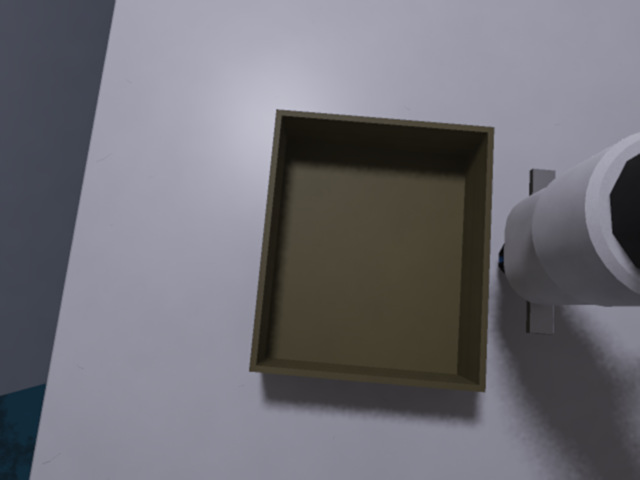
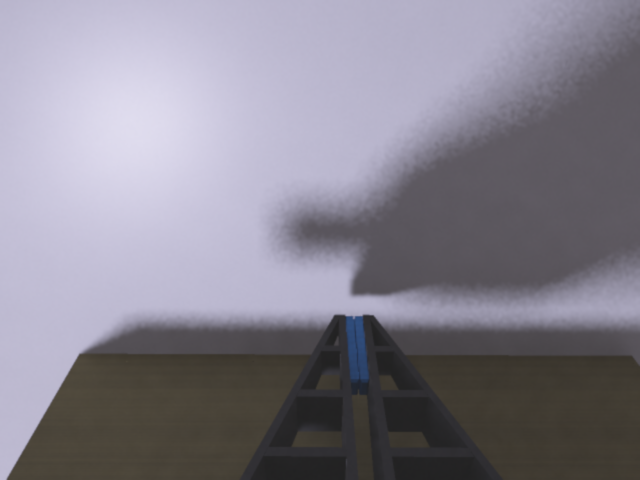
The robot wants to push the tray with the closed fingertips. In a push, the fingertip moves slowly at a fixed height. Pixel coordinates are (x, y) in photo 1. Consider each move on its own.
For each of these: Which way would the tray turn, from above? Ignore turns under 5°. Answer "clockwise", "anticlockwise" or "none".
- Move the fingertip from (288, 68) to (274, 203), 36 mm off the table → anticlockwise
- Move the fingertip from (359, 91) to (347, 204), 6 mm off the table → anticlockwise
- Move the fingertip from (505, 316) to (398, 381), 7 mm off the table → clockwise
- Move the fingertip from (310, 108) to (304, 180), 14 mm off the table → anticlockwise
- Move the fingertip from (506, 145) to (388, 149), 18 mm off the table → anticlockwise
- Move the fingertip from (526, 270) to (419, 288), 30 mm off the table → clockwise
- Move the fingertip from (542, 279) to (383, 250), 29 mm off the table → none
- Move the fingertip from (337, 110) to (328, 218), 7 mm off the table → anticlockwise
